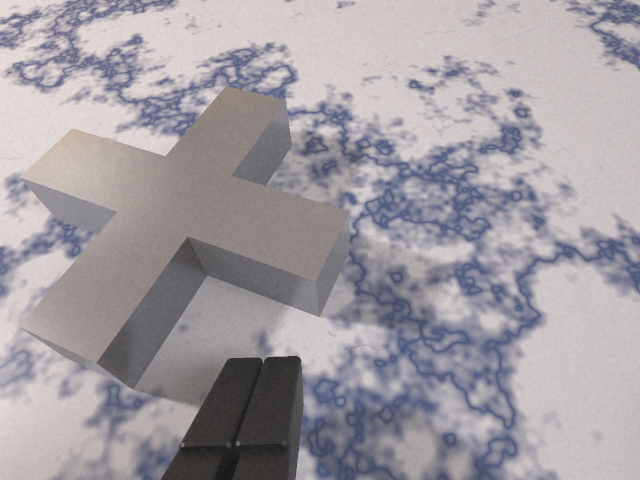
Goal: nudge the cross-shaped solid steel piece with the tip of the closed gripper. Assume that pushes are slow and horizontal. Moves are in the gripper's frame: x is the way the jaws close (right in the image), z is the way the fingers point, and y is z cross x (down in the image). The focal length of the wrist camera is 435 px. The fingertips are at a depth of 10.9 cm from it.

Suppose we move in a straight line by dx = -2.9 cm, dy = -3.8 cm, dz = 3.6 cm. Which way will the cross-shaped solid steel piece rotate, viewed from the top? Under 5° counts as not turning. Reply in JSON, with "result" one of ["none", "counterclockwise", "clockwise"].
{"result": "none"}
